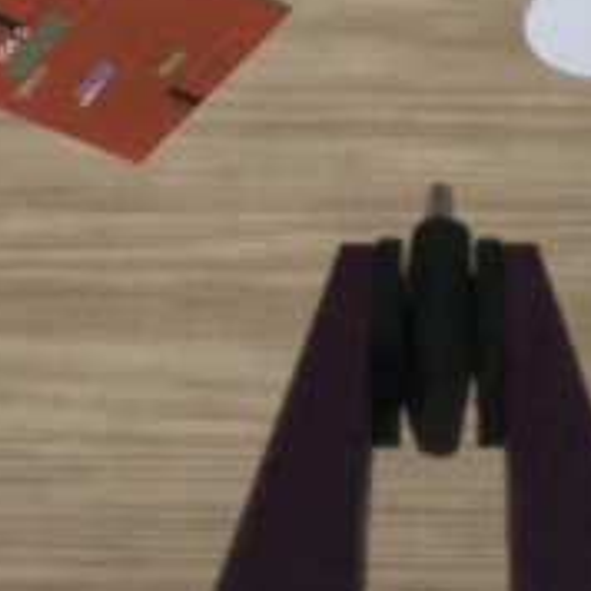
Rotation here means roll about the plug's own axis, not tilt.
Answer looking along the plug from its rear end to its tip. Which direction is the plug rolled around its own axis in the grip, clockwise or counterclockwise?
Clockwise
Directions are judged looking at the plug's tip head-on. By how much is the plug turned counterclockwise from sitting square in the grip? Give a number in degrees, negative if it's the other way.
9
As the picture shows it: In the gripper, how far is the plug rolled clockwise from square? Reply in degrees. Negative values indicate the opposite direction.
9
